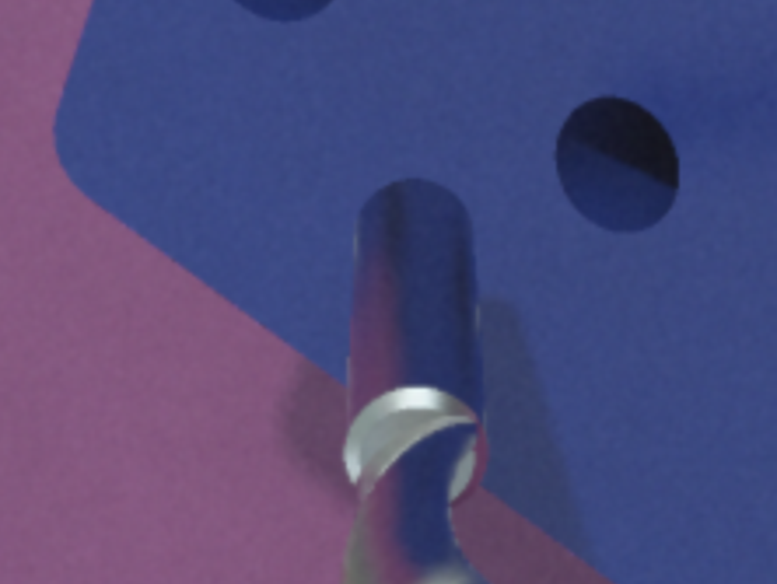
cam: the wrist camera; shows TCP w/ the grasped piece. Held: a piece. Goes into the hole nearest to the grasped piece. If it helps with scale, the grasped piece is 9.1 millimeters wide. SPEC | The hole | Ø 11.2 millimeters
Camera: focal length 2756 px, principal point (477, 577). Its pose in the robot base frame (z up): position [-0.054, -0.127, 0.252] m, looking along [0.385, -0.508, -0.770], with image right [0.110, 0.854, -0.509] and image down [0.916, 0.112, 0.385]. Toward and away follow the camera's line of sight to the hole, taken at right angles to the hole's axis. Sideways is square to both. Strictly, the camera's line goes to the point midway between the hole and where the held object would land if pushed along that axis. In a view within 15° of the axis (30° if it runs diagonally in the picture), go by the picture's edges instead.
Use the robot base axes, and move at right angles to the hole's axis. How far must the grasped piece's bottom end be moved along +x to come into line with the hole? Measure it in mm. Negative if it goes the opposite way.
-1
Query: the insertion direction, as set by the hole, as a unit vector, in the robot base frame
[0.00, 0.00, -1.00]
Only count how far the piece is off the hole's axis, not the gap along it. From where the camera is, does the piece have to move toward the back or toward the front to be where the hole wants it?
front
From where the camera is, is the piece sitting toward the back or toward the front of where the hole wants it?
back
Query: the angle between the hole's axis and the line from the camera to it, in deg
33°
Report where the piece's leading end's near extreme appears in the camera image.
(450, 202)
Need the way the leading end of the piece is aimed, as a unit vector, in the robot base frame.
[-0.08, -0.52, -0.85]
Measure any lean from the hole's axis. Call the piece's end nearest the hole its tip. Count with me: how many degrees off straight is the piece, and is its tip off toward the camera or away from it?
27 degrees, away from the camera.
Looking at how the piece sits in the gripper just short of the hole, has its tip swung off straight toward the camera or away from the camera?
Its tip has swung 27° away from the camera.
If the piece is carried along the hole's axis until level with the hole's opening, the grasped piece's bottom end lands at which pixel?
(528, 168)
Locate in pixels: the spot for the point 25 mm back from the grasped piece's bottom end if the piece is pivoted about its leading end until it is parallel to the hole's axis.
(224, 335)
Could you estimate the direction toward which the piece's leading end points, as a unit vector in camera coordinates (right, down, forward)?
[-0.02, -0.46, 0.89]
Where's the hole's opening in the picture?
(616, 165)
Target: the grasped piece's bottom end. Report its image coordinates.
(414, 231)
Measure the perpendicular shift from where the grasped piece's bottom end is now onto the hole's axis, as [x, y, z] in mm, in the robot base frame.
[-0.6, 8.2, 0.0]
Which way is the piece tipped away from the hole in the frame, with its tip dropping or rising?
rising
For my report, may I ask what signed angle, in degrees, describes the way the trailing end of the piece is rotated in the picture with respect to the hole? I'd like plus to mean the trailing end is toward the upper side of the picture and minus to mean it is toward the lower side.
-18°
